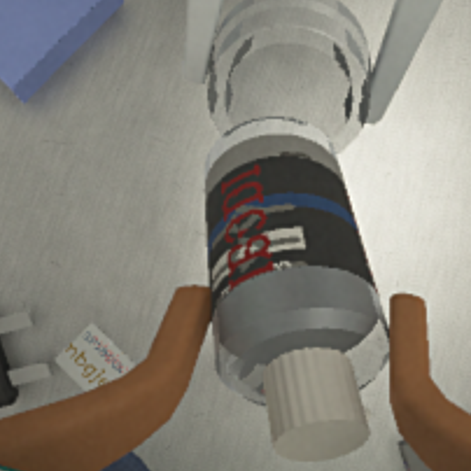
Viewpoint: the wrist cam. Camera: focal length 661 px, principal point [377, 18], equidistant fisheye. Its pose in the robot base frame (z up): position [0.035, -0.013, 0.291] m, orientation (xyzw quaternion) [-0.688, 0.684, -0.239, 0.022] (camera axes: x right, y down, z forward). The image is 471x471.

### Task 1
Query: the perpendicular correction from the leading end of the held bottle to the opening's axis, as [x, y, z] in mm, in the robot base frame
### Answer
[4.1, -2.6, 4.5]

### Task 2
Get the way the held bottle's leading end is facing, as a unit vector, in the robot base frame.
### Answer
[0.75, -0.01, -0.66]

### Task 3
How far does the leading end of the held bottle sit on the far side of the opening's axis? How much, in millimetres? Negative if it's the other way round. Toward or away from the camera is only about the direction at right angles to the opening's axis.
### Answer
6.0

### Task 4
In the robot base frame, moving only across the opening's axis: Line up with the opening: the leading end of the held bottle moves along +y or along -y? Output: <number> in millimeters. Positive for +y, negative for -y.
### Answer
-2.6

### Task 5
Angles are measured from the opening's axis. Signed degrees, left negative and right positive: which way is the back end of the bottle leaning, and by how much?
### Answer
+9°

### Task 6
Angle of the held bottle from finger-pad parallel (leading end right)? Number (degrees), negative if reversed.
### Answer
-14

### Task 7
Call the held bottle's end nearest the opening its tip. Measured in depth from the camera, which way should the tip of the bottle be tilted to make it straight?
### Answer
Away from the camera

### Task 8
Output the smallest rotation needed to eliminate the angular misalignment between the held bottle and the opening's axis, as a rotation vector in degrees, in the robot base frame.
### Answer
[-6, 5, -7]

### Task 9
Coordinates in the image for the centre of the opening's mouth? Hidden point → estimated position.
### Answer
[288, 101]

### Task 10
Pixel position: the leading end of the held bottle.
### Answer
[270, 164]

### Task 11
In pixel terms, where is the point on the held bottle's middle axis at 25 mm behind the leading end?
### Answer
[285, 256]

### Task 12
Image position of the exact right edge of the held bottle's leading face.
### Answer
[325, 163]

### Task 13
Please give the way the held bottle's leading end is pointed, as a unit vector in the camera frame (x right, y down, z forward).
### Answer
[-0.23, -0.46, 0.86]

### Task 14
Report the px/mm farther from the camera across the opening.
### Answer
4.0

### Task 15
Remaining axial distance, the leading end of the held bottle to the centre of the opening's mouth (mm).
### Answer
16.2 mm

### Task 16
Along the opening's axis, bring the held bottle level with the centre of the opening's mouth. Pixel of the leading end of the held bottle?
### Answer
[273, 124]

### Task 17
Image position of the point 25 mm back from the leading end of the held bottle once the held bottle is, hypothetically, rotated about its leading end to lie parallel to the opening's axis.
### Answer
[264, 245]
